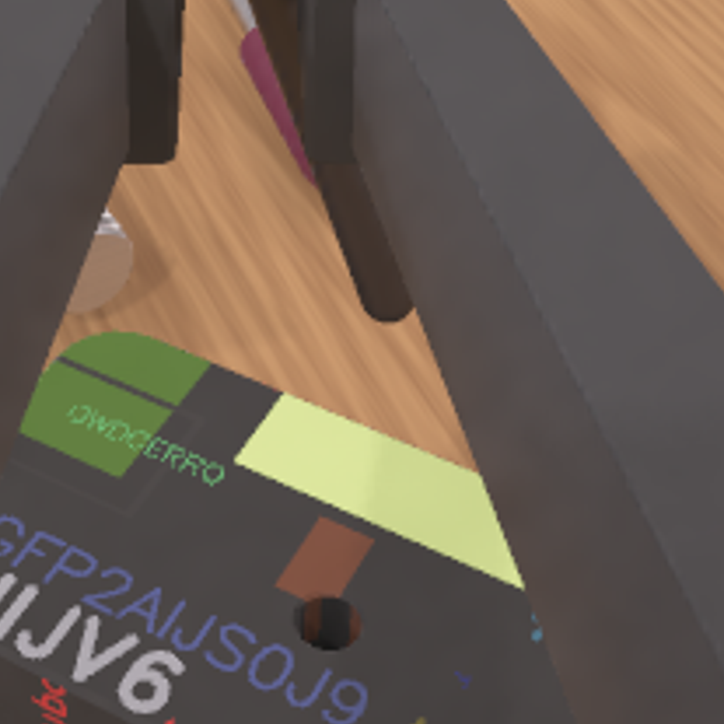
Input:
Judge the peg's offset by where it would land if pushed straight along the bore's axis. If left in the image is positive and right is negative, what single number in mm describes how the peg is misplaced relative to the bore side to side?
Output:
-3.4 mm
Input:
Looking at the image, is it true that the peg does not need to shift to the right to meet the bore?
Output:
Yes
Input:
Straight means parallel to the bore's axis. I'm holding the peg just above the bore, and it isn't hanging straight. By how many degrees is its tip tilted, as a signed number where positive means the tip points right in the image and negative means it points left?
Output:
20°
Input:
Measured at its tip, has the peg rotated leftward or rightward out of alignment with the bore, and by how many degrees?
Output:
Rightward, 20°
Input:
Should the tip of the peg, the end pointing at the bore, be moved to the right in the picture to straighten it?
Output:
No
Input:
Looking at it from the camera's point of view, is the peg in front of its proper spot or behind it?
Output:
front
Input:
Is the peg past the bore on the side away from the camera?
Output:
No
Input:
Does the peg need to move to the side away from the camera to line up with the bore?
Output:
Yes
